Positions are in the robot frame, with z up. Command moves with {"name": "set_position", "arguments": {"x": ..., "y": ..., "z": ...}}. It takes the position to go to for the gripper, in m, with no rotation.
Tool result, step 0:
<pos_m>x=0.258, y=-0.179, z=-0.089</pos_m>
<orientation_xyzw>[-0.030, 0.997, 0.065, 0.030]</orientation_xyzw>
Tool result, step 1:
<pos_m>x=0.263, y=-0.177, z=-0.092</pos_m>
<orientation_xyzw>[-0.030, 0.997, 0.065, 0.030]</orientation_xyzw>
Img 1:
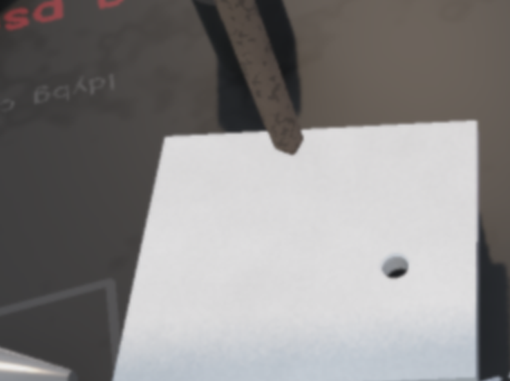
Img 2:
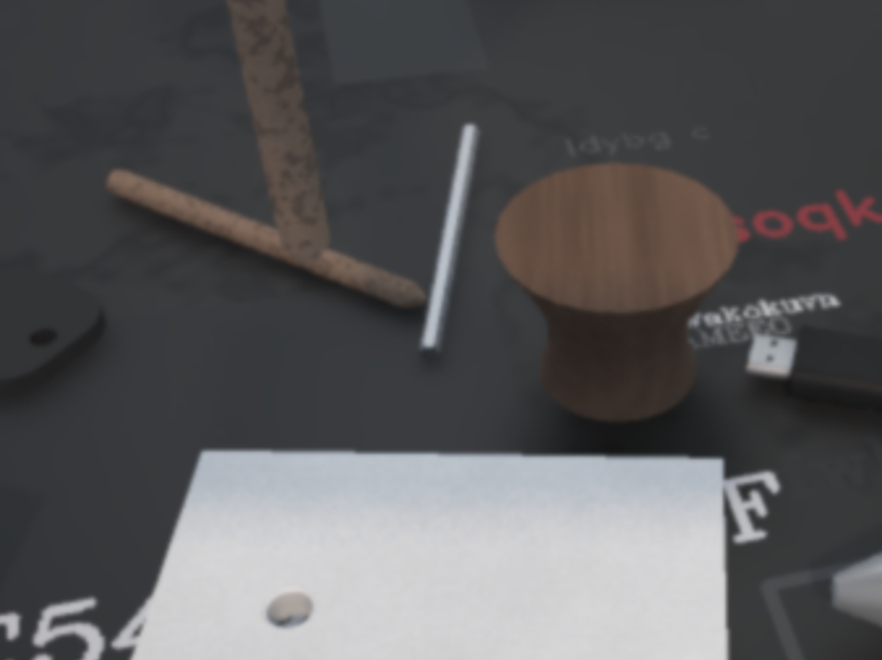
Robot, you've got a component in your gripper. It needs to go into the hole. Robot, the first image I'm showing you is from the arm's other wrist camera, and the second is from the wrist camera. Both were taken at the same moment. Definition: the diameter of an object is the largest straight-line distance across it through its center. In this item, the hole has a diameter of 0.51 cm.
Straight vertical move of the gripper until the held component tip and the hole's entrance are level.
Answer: {"name": "set_position", "arguments": {"x": 0.263, "y": -0.177, "z": -0.135}}
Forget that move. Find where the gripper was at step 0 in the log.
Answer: x=0.258, y=-0.179, z=-0.089
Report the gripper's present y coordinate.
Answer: -0.177 m
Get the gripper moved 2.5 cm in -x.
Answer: {"name": "set_position", "arguments": {"x": 0.238, "y": -0.177, "z": -0.092}}
